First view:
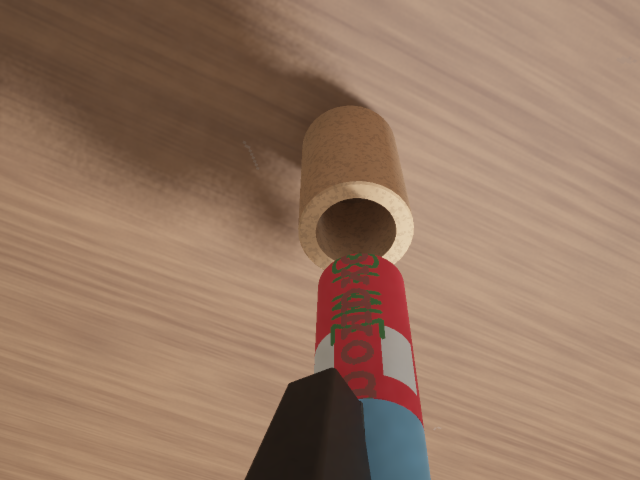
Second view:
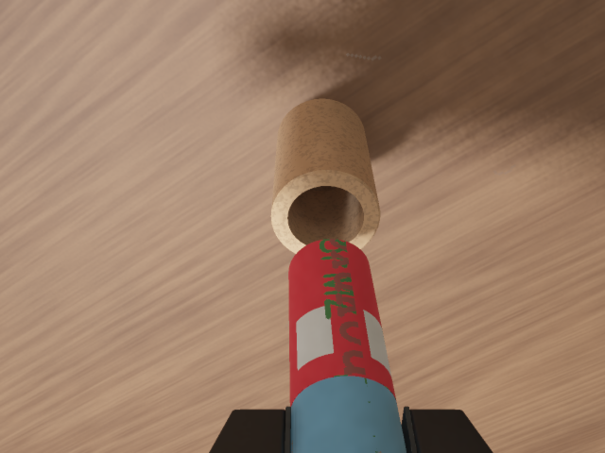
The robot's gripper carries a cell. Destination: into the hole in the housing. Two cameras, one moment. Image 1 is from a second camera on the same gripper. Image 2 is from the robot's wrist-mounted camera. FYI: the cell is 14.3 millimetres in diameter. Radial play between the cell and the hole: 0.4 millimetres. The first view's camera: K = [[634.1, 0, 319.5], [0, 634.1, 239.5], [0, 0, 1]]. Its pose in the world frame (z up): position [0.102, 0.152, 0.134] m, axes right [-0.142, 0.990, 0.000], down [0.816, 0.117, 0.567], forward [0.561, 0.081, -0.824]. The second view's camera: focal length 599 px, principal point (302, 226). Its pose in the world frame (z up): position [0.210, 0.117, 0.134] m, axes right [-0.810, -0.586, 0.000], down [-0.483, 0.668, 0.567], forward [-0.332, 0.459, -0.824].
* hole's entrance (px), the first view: (356, 232)
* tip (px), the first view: (361, 287)
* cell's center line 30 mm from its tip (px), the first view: (367, 432)
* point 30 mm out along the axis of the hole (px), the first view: (365, 345)
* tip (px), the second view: (329, 270)
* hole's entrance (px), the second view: (325, 218)
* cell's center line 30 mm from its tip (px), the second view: (343, 408)
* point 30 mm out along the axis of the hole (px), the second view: (331, 324)
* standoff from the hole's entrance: 16 mm
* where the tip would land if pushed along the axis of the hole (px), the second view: (326, 219)
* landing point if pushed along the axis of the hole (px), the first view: (356, 232)

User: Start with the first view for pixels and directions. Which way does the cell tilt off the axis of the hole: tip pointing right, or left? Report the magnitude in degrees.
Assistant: right, 1.5 degrees

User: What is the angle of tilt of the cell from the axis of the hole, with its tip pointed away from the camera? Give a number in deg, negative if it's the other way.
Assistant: 1.1

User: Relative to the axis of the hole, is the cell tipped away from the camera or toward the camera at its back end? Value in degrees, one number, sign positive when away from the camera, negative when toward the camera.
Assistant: -1.1

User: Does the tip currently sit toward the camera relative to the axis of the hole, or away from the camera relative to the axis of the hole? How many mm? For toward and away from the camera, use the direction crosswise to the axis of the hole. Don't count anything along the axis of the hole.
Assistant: 0 mm
